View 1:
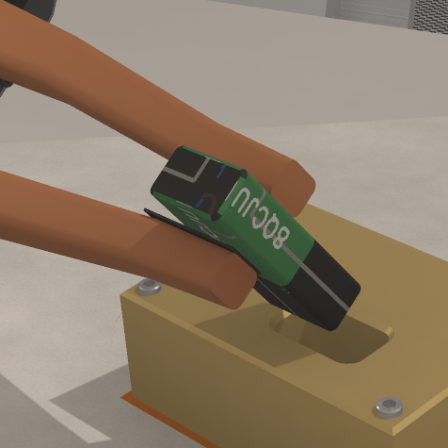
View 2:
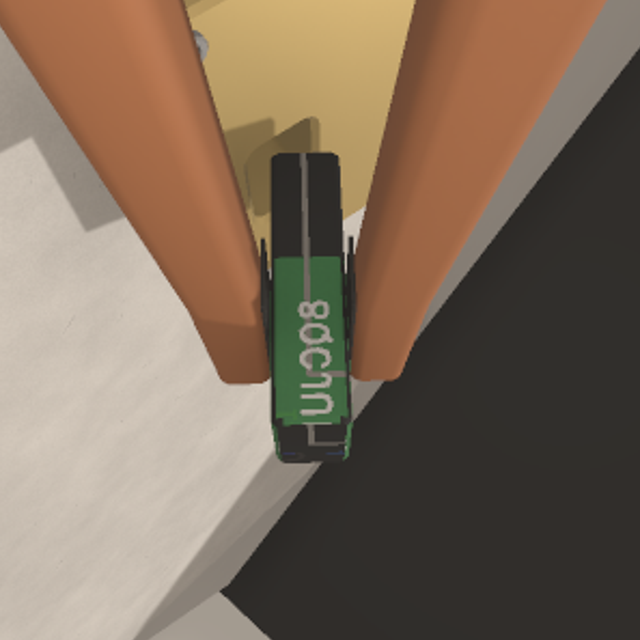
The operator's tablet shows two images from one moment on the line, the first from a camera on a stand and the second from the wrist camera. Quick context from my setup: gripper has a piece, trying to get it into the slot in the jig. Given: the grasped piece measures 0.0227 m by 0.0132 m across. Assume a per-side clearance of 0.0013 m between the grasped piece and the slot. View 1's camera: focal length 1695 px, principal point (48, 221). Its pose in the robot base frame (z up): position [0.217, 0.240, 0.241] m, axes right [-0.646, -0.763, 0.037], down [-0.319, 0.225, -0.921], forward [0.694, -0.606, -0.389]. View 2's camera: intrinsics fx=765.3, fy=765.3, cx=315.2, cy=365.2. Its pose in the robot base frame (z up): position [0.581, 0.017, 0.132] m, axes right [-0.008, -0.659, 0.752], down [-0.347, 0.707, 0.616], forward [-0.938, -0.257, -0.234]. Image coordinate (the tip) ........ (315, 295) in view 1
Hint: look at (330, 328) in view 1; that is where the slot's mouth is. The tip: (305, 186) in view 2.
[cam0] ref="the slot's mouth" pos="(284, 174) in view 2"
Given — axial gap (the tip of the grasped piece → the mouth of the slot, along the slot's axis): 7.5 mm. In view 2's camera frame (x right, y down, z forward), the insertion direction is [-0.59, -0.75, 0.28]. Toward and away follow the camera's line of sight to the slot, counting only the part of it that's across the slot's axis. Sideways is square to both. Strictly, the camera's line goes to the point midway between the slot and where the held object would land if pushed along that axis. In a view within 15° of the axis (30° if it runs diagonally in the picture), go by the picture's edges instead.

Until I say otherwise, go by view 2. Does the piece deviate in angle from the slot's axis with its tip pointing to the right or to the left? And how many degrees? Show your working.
Tip at (305, 186)
50 mm back along its center line: (311, 420)
If it were straight, that would be at (466, 374)
The difference has a component of 142.7 px to the left
At about 5.57 px/mm, that's 142.7 / 5.57 = 25.6 mm
Its rear end leans asin(25.6 / 50) = 31° that way, so its tip points to the right
Answer: Right, 31°
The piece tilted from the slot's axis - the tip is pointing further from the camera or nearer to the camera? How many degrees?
Further, 18°
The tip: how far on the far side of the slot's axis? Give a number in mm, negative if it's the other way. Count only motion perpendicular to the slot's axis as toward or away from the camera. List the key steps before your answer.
View 2: tip at (305, 186), slot at (284, 174)
View 1: tip at (315, 295), slot at (330, 328)
Let g be the gap along the axis, d the offset away from view 2's camera, and s the offset to the right in view 2
s ≈ 1.6 mm
In view 2 it looks 4.6 mm out along the axis: 0.88 g + 0.48 d = 4.6
In view 1 it looks -3.2 mm across the axis (right is positive): 0.92 d + 0.39 s = -3.2
Solving: g = 7.5 mm, d = -4.2 mm
Answer: -4.2
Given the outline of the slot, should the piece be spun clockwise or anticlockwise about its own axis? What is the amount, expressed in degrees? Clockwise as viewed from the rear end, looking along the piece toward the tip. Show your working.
Across its tip, its midline runs from (277, 187) to (333, 186)
Matched to the slot, that would run from (277, 188) to (333, 185)
So it's rolled about 1° clockwise
Answer: Anticlockwise, 1°
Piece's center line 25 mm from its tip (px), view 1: (263, 245)
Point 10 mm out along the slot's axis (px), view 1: (329, 293)
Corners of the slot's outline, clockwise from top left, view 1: (268, 324), (313, 295), (394, 332), (349, 363)
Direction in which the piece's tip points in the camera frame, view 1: [0.58, 0.48, 0.66]
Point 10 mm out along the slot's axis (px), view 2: (312, 207)
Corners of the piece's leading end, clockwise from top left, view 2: (274, 153), (334, 151), (332, 216), (279, 217)
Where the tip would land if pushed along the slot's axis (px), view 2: (283, 161)
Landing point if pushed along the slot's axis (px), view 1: (316, 321)
